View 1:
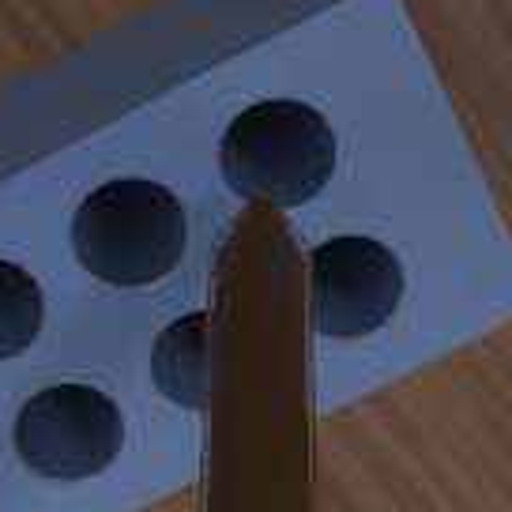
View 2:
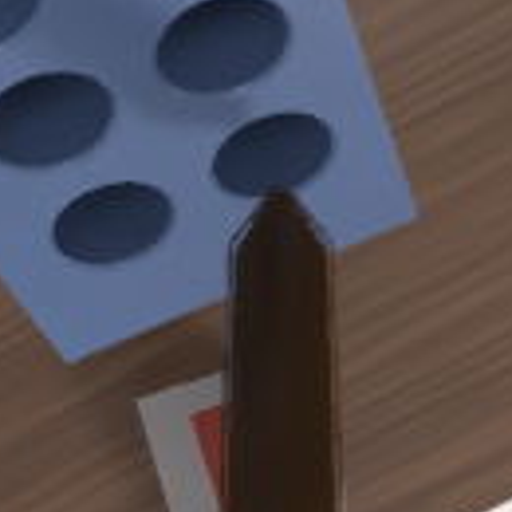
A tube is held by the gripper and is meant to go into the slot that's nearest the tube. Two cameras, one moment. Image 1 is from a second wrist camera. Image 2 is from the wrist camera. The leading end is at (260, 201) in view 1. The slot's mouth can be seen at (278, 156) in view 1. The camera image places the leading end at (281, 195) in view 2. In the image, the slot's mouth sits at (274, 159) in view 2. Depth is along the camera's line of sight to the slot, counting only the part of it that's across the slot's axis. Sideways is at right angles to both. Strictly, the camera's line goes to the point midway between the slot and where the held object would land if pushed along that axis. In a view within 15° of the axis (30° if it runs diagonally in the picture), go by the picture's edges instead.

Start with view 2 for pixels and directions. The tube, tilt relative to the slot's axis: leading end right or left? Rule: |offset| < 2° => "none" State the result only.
Right

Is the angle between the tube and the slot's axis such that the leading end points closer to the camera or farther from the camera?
Farther

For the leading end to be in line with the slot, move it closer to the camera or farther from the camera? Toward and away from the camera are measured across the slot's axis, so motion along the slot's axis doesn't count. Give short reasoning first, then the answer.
View 2: leading end at (281, 195), slot at (274, 159)
View 1: leading end at (260, 201), slot at (278, 156)
Let g be the gap along the axis, d the offset away from view 2's camera, and s the offset to the right in view 2
s ≈ -0.8 mm
In view 2 it looks 4.0 mm out along the axis: 0.77 g + 0.64 d = 4.0
In view 1 it looks -4.2 mm across the axis (right is positive): 1.0 d = -4.2
Solving: g = 8.7 mm, d = -4.2 mm
Final answer: Farther

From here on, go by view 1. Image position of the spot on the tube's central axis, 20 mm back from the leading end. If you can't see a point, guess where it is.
(259, 317)

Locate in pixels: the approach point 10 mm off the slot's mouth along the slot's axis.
(291, 183)

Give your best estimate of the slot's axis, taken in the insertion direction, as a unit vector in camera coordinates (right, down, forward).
[-0.15, -0.52, 0.84]

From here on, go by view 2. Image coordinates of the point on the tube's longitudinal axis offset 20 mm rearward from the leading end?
(281, 316)

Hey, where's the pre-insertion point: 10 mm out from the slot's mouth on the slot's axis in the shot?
(299, 222)

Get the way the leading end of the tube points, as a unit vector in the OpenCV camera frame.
[0.00, -0.77, 0.64]

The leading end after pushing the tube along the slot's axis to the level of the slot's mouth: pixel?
(259, 140)

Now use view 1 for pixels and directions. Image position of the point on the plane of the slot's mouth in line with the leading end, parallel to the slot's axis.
(250, 177)

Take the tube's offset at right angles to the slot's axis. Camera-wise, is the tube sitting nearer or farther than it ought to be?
farther

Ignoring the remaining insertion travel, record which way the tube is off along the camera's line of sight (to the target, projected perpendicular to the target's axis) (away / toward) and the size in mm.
Away, 1.0 mm
